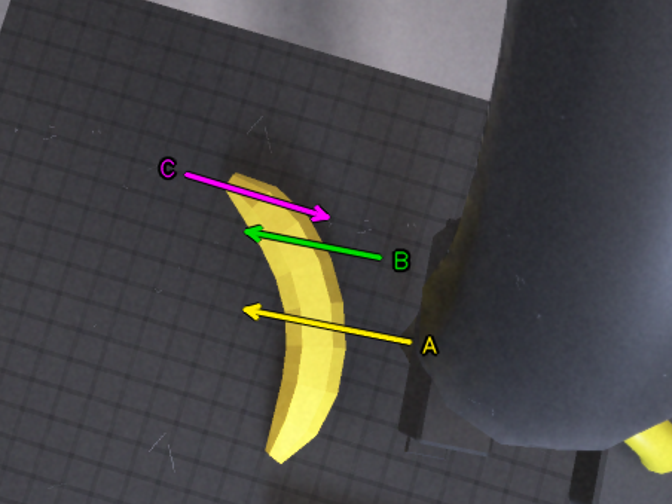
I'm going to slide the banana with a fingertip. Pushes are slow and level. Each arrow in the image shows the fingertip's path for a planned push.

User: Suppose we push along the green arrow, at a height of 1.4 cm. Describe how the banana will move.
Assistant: It slides, and turns counterclockwise by about 25° (seen from above).
